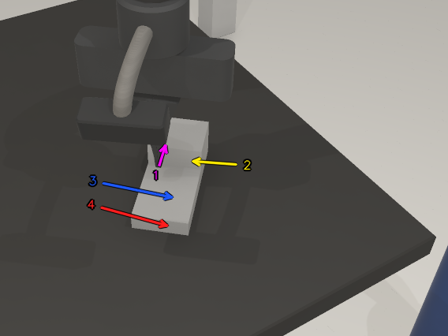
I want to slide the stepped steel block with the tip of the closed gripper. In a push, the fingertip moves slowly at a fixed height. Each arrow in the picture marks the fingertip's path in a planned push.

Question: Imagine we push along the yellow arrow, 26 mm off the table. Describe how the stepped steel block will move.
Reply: It slides along with almost no turn.
